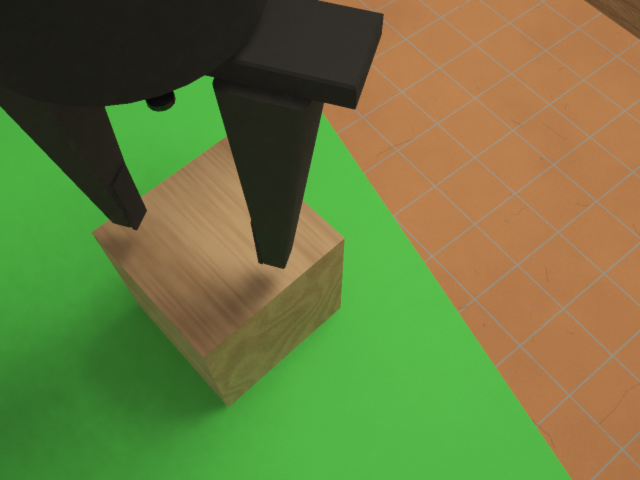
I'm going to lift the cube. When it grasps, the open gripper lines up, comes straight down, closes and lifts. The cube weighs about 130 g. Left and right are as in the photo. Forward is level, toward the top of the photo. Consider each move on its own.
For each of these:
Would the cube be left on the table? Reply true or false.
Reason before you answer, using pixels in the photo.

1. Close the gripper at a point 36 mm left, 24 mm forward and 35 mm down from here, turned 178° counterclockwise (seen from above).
Open fingertips: [81, 213] and [176, 241]
Their height above the table: 38 mm
Way in: a finger hits the cube at [169, 204].
Answer: true

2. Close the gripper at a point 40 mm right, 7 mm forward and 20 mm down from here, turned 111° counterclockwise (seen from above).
Open fingertips: [324, 197] and [334, 300]
Their height above the table: 53 mm
Way in: clear.
The fingers overlap it by 7 mm from their tips.
They meet a corner or a slope.
That's too steep for friction to hold.
Answer: true
